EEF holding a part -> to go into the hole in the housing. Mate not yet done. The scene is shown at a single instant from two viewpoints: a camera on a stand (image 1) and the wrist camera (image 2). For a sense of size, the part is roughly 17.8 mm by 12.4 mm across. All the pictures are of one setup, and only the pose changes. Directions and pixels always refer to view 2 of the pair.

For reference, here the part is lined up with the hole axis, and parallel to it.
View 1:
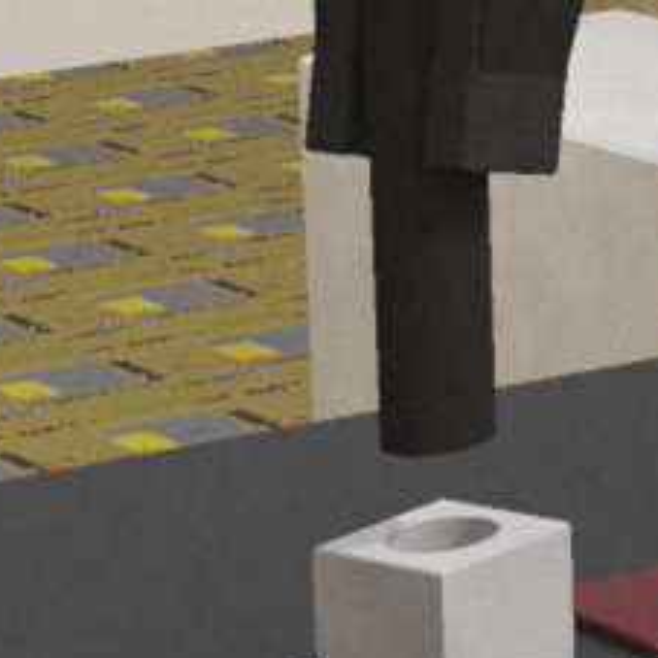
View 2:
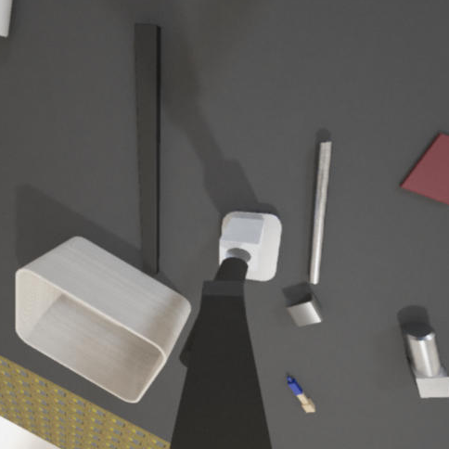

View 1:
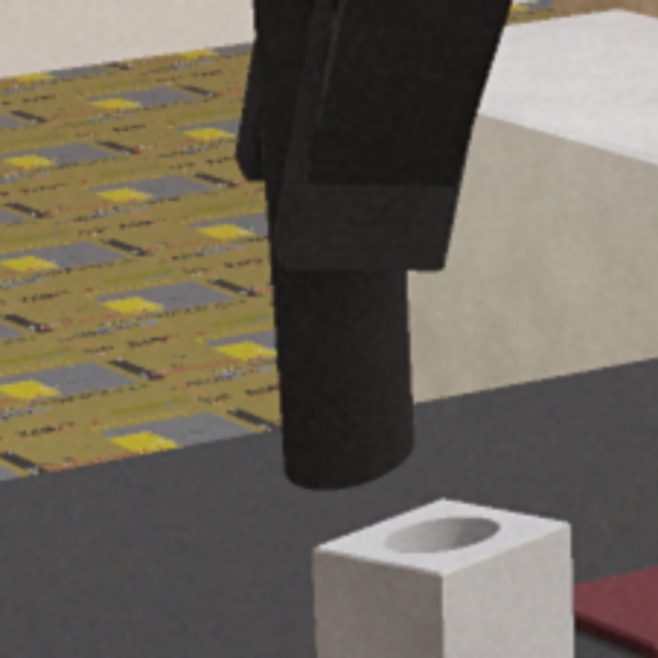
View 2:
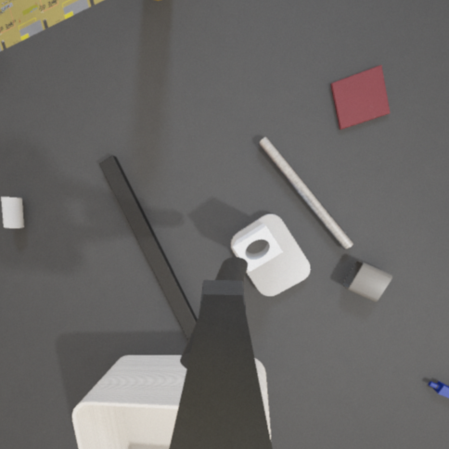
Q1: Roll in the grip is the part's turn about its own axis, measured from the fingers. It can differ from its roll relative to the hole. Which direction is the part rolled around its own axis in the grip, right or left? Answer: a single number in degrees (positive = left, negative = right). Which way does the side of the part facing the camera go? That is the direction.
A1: 21
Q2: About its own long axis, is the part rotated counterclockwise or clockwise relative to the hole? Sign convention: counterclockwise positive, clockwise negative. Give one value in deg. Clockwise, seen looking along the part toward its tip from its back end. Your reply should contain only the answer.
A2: -16
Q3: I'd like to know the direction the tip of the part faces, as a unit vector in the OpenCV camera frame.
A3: [0.28, -0.49, 0.83]
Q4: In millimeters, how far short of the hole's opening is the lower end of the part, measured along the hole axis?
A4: 14.3 mm

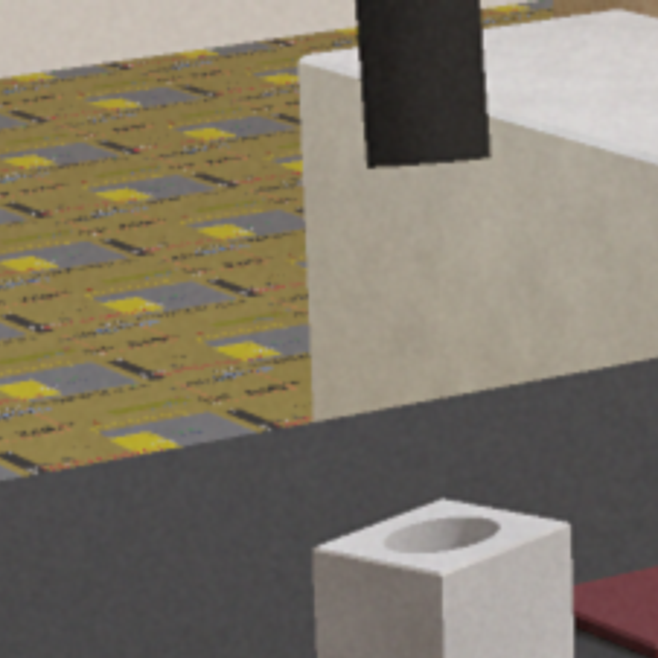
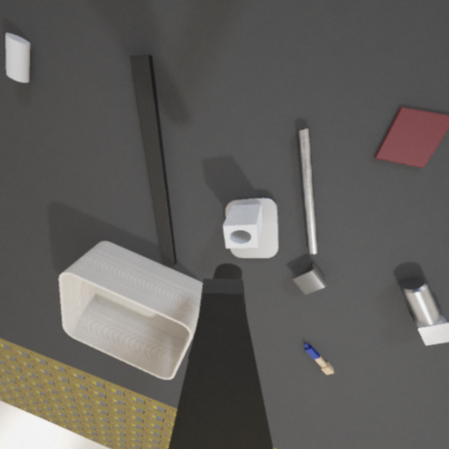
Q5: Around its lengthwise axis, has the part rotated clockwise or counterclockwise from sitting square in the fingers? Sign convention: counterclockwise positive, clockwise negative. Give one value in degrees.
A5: 0
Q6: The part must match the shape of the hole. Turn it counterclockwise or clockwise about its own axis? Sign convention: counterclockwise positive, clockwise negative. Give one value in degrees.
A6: 7
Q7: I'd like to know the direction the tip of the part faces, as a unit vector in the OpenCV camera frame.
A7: [0.18, -0.41, 0.89]
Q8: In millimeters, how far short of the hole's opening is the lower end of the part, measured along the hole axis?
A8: 47.9 mm
